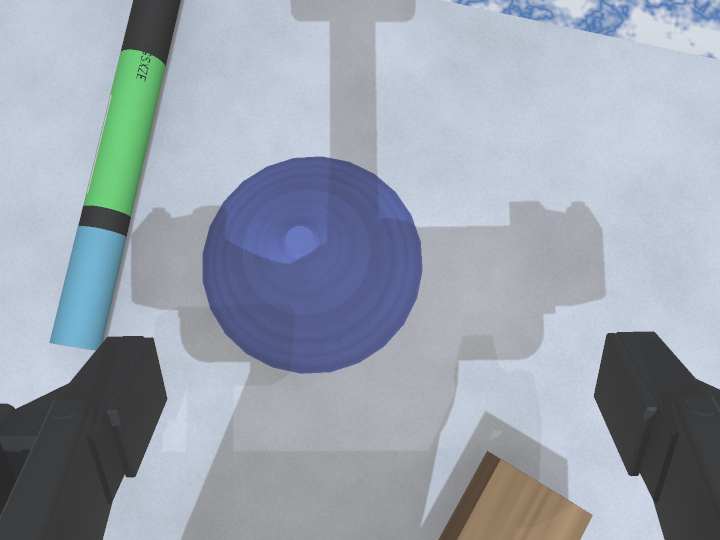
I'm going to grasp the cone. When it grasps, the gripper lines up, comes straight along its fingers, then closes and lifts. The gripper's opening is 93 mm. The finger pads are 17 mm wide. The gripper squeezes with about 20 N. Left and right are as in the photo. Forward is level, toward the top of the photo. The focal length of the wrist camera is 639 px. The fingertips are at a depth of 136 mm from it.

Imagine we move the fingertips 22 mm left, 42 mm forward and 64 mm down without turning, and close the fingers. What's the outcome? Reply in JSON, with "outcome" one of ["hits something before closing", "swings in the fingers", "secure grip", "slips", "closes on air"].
{"outcome": "slips"}

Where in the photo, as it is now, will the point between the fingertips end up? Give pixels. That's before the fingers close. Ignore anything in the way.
[310, 238]

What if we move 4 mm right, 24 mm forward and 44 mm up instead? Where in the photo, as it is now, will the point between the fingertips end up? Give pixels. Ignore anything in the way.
[402, 202]

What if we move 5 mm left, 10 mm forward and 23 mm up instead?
[349, 305]
